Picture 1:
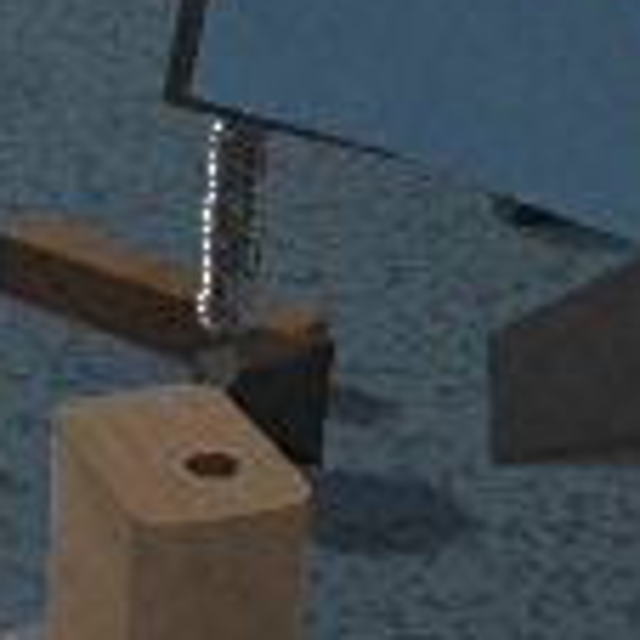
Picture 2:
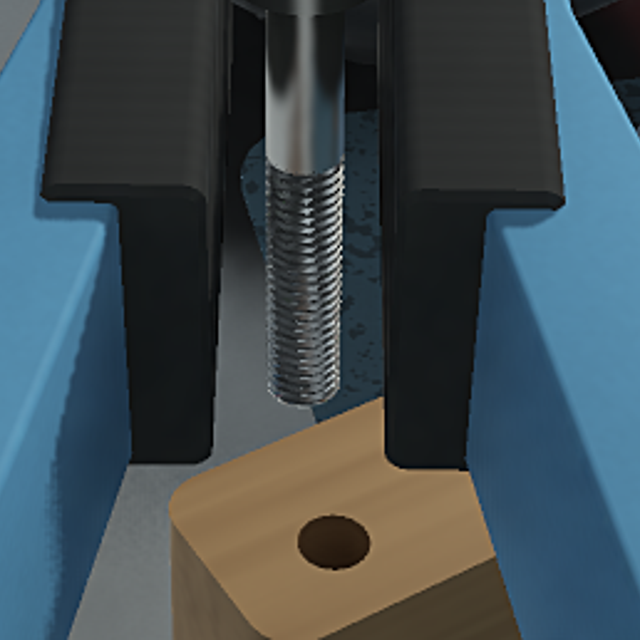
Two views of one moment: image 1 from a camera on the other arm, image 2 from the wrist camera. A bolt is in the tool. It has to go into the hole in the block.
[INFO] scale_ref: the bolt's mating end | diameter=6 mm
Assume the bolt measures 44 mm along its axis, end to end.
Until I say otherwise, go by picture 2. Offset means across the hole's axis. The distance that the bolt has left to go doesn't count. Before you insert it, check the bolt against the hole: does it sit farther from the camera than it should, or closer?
Closer
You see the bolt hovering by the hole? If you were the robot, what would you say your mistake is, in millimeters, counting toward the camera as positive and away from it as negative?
+0.8 mm
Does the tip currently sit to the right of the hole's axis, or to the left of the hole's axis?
left
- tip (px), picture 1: (227, 321)
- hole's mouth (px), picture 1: (213, 465)
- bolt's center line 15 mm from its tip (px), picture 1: (237, 184)
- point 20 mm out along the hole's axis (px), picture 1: (225, 297)
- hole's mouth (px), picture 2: (333, 542)
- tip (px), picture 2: (303, 384)
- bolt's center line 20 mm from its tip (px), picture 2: (304, 188)
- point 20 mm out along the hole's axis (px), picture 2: (338, 366)
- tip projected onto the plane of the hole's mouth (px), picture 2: (300, 548)
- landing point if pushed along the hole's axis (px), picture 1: (216, 478)
